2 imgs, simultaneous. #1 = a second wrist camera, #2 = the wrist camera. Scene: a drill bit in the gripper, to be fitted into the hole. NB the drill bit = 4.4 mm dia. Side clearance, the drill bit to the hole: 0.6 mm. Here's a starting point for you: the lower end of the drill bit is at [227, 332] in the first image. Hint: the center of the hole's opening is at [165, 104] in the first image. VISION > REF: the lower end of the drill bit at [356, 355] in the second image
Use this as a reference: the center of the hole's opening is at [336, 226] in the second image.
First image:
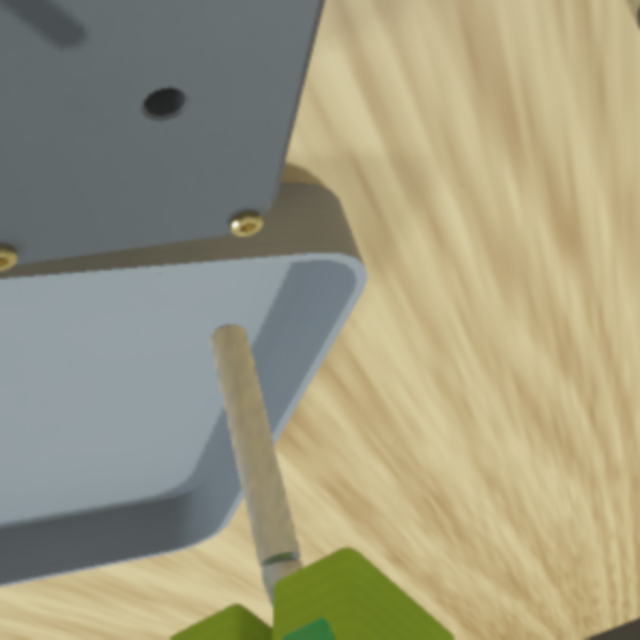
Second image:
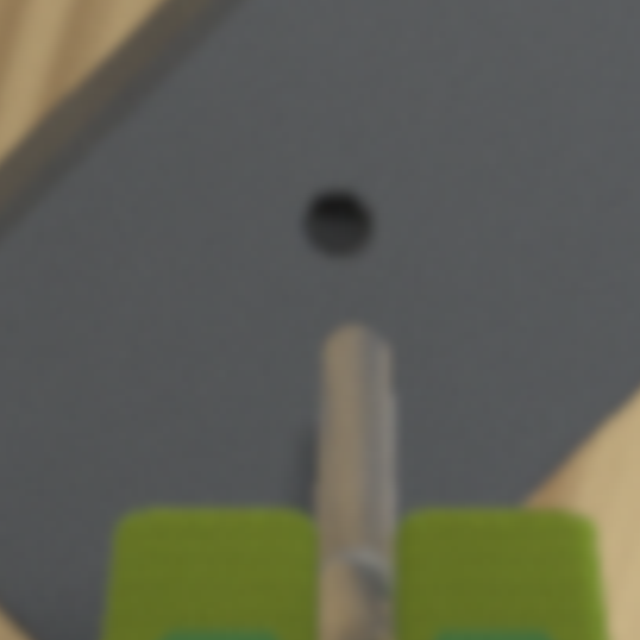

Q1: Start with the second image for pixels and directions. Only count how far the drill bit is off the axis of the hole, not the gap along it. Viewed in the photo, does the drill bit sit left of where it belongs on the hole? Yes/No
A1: No
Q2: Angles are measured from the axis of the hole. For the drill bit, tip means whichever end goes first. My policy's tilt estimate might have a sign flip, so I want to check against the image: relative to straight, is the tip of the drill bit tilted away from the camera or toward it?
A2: The tip is tilted toward the camera.
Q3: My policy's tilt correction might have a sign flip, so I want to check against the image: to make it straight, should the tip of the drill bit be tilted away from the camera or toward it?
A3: The tip should be tilted away from the camera.
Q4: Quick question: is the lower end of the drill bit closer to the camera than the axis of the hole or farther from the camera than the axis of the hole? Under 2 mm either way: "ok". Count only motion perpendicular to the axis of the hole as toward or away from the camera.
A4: Closer
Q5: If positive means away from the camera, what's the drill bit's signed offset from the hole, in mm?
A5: -3.1 mm
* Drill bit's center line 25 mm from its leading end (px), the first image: [275, 541]
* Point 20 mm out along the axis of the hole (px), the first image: [197, 223]
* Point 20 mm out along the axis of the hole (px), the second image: [332, 319]
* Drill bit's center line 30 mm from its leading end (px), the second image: [355, 620]
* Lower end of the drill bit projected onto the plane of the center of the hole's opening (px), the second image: [356, 189]
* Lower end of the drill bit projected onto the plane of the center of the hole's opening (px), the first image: [170, 120]
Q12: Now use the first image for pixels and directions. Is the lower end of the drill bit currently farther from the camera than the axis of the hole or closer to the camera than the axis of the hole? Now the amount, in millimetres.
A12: Farther, 3.5 mm
